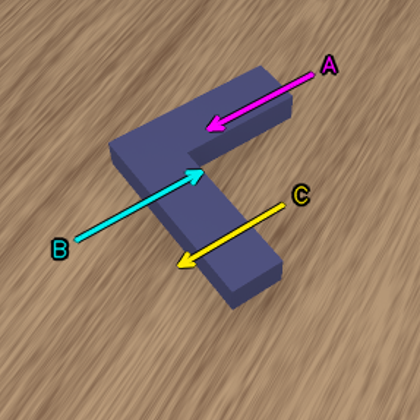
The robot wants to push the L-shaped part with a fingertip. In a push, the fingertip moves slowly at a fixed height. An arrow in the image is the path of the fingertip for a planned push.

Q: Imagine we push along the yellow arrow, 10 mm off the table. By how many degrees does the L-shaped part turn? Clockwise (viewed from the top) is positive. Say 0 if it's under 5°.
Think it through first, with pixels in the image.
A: The push goes from (282, 205) to (180, 265).
In the image, it goes mostly left.
The center of mass is at (205, 172).
The push's line passes below the center of mass.
Pushing left, below the center of mass, turns it clockwise.
Answer: 35
